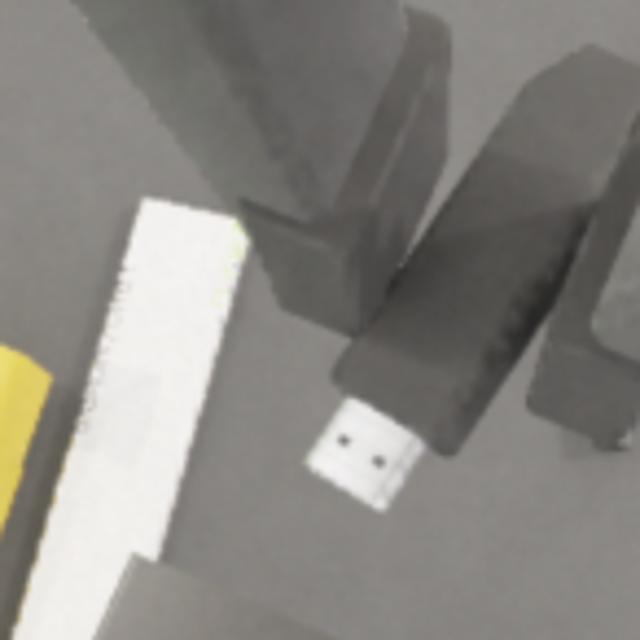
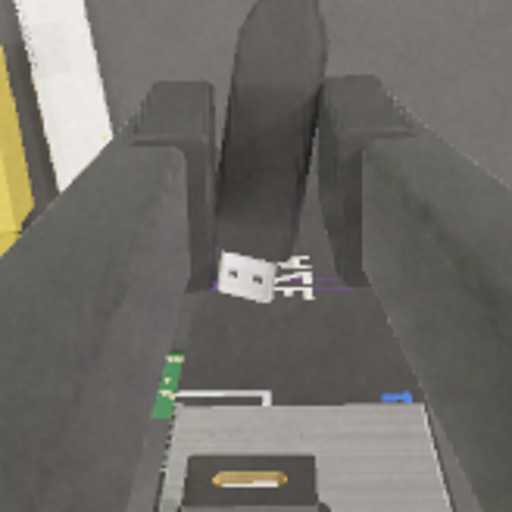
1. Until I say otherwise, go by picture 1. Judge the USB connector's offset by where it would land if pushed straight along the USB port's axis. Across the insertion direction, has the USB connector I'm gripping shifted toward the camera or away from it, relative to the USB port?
It has shifted away from the camera.

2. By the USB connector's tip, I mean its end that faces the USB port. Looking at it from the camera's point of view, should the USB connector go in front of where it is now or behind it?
front

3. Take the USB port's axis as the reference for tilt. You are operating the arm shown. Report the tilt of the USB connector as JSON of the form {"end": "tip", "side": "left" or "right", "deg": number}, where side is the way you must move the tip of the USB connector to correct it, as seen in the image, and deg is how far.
{"end": "tip", "side": "right", "deg": 10}

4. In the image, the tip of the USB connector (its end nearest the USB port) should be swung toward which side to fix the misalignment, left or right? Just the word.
right

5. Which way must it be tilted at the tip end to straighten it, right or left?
right

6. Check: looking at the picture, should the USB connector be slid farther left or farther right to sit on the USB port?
Farther left
